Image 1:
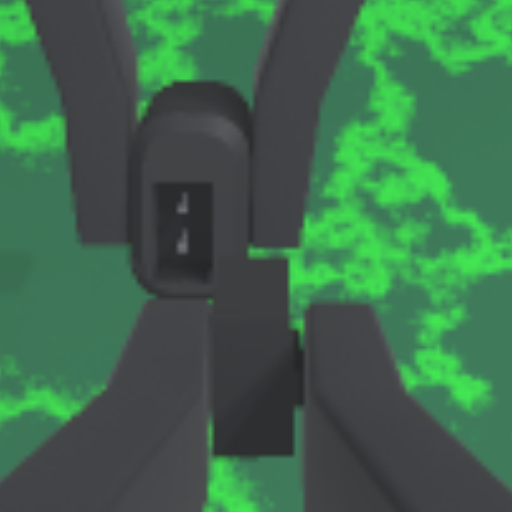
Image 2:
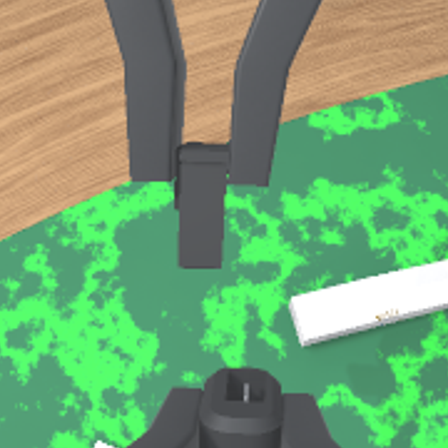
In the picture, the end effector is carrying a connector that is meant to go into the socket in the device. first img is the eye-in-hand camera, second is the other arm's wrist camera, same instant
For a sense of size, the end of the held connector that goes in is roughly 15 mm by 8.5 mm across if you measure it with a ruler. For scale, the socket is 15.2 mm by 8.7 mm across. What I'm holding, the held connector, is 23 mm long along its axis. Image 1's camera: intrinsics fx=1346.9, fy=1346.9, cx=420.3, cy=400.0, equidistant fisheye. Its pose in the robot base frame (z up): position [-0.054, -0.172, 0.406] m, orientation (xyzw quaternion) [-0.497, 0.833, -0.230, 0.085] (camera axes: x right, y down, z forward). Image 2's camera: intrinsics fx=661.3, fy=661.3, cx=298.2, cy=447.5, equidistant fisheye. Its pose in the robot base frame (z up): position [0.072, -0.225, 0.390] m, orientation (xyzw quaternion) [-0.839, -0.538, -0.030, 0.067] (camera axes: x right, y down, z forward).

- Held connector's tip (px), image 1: [254, 311]
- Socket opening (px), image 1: [181, 232]
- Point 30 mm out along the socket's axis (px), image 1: [166, 310]
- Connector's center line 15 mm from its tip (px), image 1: [252, 360]
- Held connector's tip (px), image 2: [201, 258]
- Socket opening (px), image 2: [246, 385]
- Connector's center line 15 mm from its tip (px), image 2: [204, 186]
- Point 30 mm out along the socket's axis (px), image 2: [255, 252]
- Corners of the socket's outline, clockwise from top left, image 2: [228, 369], [266, 371], [266, 402], [225, 400]
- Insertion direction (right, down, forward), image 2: [-0.09, 0.85, 0.52]
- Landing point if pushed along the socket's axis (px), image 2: [197, 381]
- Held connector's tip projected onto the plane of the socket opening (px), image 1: [256, 239]
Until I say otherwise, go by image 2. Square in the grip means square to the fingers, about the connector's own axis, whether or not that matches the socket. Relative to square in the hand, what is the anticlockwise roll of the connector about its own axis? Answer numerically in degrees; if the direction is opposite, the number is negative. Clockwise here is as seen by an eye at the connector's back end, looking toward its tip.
2
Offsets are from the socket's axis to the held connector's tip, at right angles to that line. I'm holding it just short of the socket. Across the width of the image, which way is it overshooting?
To the left.
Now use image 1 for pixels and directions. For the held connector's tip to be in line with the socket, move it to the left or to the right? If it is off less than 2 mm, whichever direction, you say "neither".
Left
